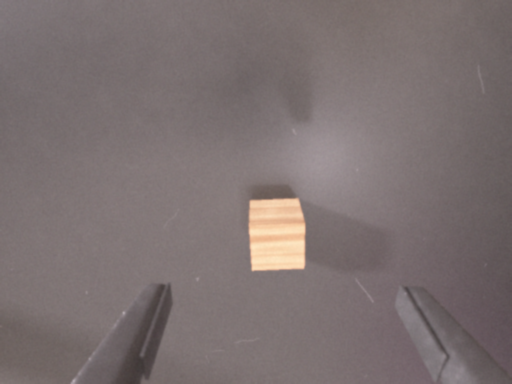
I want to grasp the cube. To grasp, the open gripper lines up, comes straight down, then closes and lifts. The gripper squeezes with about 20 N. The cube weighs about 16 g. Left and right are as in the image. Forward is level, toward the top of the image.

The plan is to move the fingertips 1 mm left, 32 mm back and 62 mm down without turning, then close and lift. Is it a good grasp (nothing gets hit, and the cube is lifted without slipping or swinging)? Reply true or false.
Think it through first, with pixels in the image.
Open fingertips: (204, 257) and (337, 258)
Their height above the table: 39 mm
Way in: clear.
Between the pads: nothing. They close 9 mm short of it.
Answer: false
